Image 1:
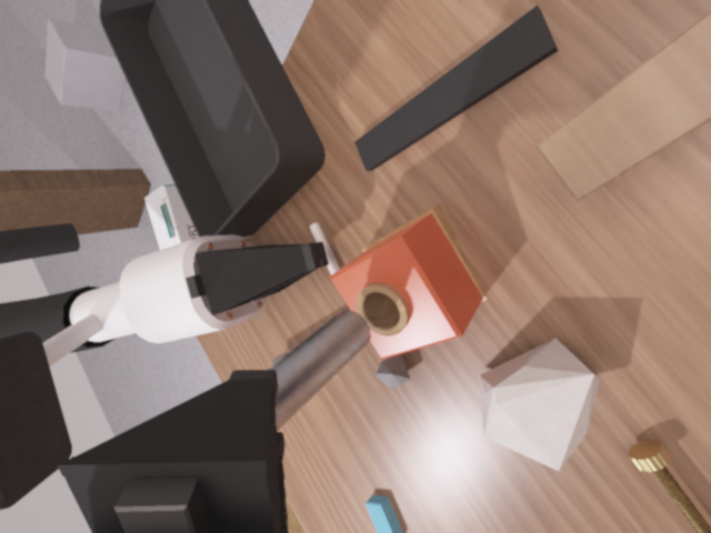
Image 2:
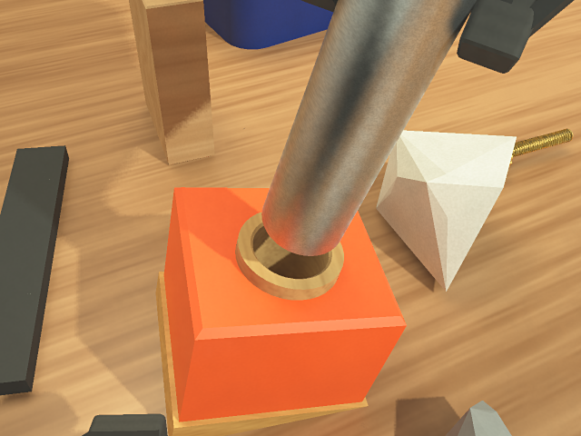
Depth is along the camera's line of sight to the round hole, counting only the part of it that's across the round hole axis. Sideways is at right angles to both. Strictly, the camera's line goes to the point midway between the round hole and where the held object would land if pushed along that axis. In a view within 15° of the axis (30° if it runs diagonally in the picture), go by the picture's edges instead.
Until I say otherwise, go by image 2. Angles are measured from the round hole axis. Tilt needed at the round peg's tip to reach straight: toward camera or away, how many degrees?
Toward, 9°
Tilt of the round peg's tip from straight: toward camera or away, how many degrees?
Away, 9°
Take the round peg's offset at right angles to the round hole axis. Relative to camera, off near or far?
Near
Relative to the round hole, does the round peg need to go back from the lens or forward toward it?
Back from the lens, 5.9 mm.
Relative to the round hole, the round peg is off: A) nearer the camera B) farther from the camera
A
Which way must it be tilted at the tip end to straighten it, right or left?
right
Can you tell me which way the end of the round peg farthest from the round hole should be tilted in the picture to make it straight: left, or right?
Left
